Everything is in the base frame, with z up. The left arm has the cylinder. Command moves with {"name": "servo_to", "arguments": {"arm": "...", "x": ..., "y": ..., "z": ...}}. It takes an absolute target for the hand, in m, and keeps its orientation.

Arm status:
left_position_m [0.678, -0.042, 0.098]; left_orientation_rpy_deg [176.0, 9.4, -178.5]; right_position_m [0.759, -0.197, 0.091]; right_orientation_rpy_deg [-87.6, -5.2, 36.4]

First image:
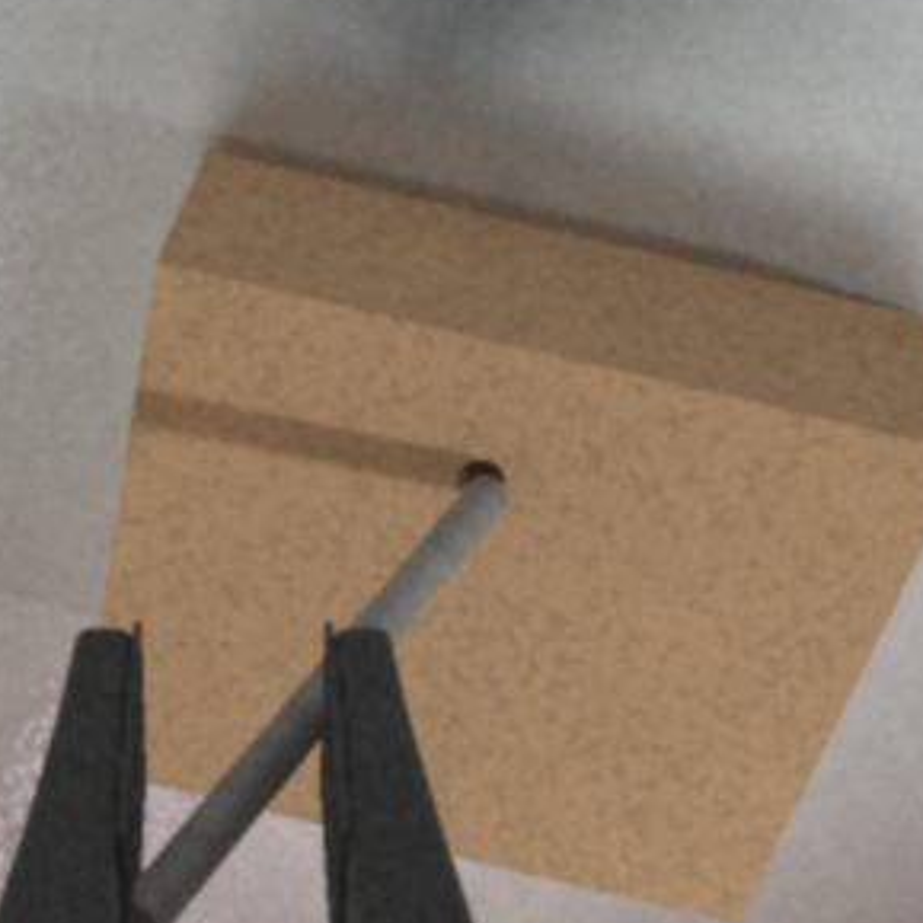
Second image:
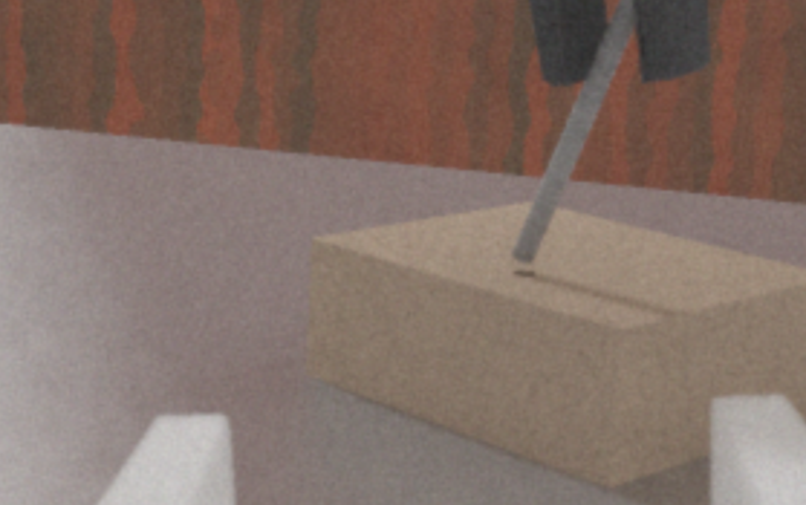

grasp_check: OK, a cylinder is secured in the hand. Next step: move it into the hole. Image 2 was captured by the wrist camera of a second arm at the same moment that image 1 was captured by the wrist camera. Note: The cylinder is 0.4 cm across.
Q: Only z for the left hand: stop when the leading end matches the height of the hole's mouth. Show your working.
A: Now at [0.678, -0.042, 0.098]
Move by [0.000, 0.000, -0.003]
x: 0.678 + 0.000 = 0.678
y: -0.042 + 0.000 = -0.042
z: 0.098 - 0.003 = 0.095
So: {"name": "servo_to", "arguments": {"arm": "left", "x": 0.678, "y": -0.042, "z": 0.095}}
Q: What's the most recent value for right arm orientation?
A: [-87.6, -5.2, 36.4]
